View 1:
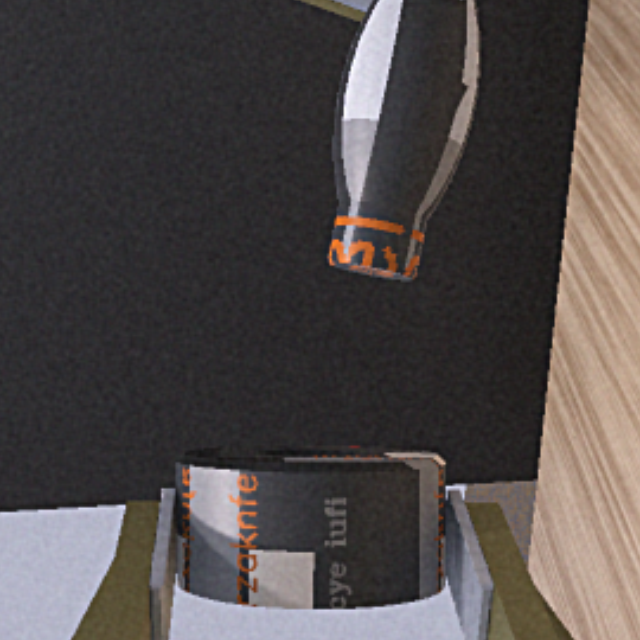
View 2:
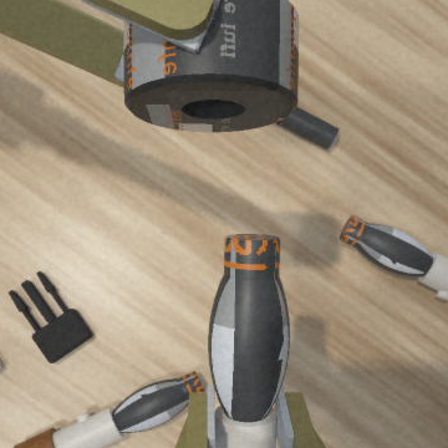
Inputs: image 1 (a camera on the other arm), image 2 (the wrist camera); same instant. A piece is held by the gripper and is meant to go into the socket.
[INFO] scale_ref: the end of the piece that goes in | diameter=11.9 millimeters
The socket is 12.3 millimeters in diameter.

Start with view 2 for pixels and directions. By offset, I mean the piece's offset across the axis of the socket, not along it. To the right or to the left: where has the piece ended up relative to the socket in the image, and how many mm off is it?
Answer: To the right, 8.1 mm

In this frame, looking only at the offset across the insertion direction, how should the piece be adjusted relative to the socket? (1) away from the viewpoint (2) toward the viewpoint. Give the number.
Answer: 2

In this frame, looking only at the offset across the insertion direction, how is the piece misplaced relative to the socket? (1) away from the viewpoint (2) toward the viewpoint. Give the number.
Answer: 1

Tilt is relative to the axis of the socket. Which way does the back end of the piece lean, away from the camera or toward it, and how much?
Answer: Away from the camera, 11 degrees.

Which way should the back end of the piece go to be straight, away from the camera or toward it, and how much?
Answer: Toward the camera, 11 degrees.

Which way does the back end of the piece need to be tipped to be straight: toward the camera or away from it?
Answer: The back end needs to be tipped toward the camera.
